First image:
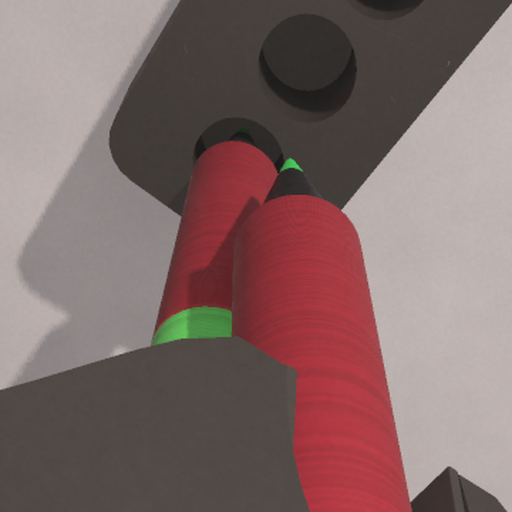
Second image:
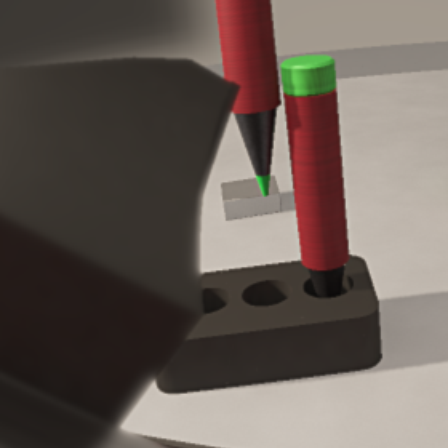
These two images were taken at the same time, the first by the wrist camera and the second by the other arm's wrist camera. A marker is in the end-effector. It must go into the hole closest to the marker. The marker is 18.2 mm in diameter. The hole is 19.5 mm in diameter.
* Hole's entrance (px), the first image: [307, 70]
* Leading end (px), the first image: [290, 164]
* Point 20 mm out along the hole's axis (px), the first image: [307, 103]
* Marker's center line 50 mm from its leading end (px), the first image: [303, 325]
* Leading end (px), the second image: [265, 195]
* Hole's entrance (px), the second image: [266, 292]
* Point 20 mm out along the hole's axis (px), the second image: [259, 246]
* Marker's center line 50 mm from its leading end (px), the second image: [249, 55]
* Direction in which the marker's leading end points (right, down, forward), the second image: [0.06, 0.88, 0.47]
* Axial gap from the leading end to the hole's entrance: 40 mm
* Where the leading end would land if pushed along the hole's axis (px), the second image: [278, 291]
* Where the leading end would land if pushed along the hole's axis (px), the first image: [292, 89]
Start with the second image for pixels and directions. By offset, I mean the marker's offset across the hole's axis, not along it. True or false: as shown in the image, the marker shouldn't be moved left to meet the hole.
False
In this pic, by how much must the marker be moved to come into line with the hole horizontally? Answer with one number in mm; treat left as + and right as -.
+5 mm
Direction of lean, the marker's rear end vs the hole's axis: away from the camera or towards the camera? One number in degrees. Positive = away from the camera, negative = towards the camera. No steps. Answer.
+3
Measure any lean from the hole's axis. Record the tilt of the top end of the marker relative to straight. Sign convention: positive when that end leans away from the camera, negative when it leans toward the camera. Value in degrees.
3°
